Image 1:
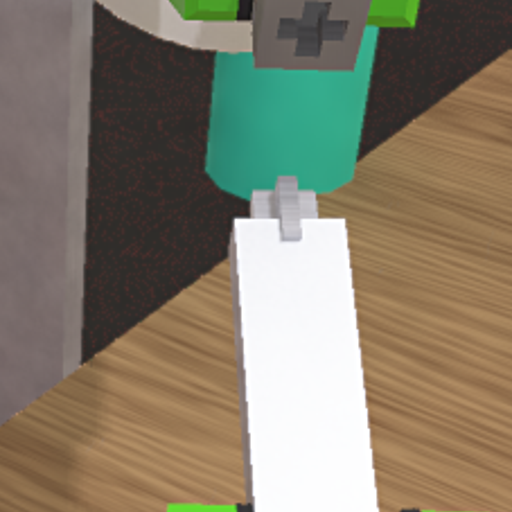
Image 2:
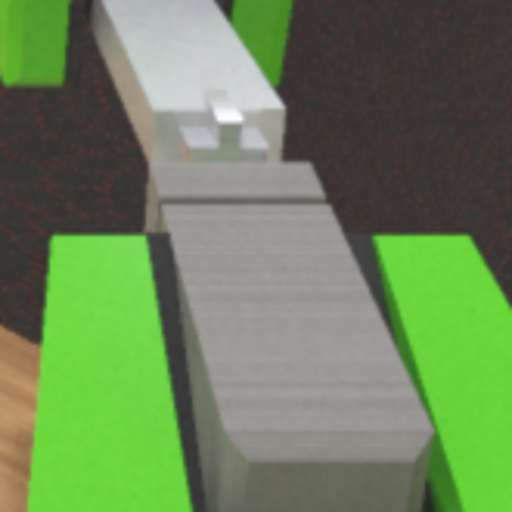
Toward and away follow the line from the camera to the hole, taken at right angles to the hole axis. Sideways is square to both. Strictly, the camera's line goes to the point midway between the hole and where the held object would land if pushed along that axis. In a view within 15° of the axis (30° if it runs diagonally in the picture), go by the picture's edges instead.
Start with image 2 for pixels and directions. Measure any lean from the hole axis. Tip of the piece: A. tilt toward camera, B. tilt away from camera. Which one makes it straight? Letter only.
B

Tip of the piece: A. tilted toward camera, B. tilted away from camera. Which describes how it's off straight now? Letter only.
A

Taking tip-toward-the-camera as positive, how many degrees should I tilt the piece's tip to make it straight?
-2 degrees

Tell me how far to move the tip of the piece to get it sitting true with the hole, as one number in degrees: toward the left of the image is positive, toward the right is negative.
3°

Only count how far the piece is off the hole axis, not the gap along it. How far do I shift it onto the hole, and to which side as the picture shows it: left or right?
2.5 mm to the left

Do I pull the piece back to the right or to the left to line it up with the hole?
left

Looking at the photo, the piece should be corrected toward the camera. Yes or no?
Yes

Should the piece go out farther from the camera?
No

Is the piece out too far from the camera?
Yes
